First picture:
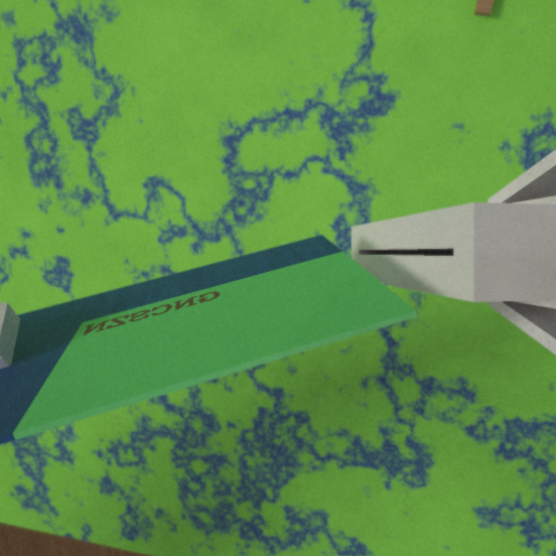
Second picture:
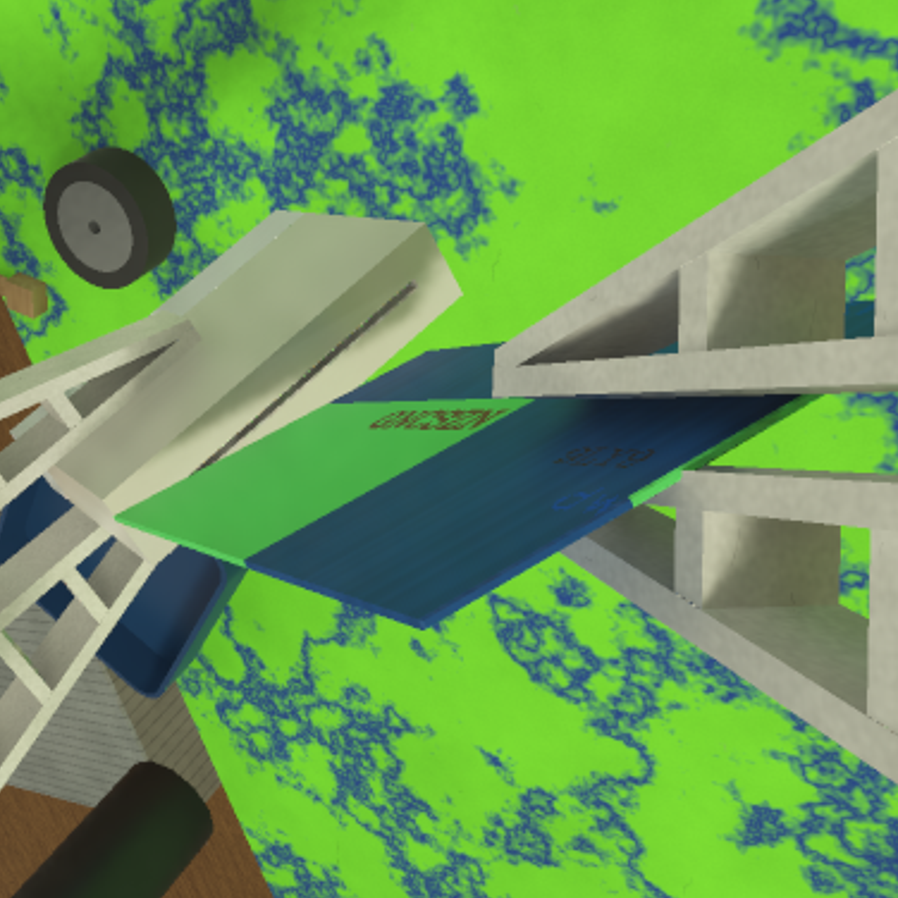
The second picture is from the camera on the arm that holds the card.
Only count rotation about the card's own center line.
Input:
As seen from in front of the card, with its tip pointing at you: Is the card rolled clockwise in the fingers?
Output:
Yes

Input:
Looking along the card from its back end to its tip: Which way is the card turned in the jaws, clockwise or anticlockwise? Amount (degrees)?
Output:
Anticlockwise, 27 degrees
